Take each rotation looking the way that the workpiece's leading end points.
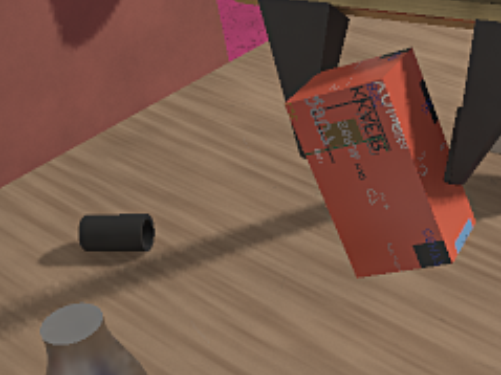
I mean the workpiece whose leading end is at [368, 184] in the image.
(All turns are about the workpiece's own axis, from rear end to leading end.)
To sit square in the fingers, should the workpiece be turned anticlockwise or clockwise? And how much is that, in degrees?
21.6° anticlockwise
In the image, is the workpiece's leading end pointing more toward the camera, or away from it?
Toward
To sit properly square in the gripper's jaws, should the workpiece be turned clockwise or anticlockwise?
Anticlockwise
